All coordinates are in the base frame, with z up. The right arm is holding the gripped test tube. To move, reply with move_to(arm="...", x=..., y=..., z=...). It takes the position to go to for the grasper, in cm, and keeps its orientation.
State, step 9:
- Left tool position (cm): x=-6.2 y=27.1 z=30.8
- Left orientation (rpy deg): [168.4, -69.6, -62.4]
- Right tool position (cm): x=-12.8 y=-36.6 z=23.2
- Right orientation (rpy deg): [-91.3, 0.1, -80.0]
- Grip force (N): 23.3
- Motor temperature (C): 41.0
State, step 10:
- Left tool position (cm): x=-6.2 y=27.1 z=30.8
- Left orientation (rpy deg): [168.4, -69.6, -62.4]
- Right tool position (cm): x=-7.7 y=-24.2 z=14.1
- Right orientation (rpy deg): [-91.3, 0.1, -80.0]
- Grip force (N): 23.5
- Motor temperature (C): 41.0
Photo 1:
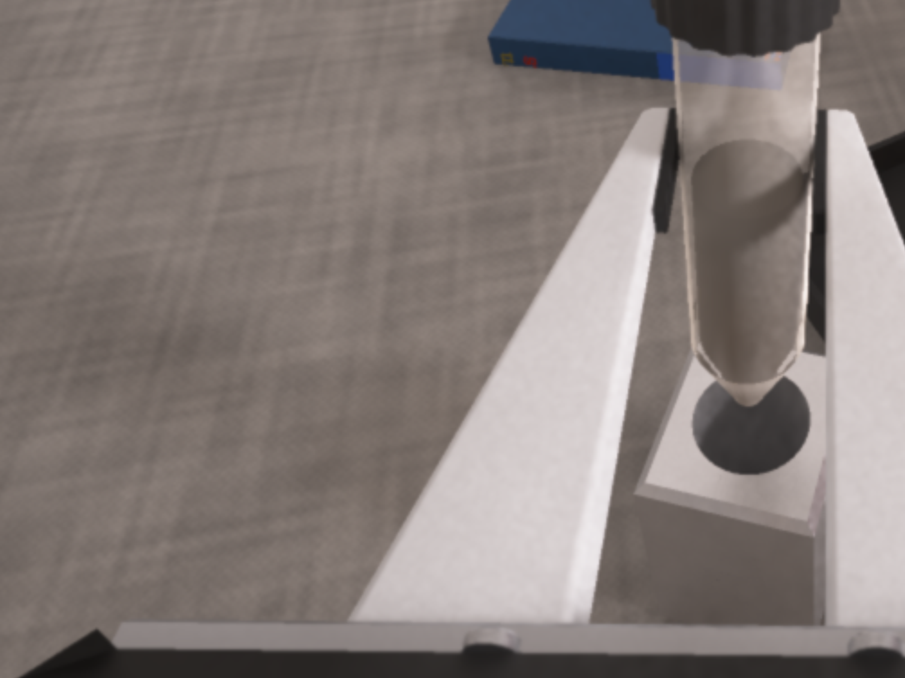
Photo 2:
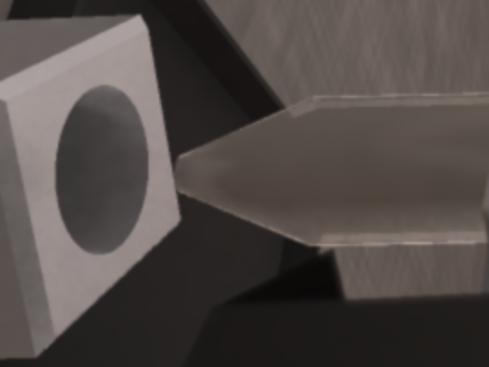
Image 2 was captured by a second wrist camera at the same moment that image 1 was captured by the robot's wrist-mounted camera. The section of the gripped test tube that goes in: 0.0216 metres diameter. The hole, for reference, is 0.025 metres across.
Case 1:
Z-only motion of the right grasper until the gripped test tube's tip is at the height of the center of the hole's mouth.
move_to(arm="right", x=-7.7, y=-24.2, z=12.9)
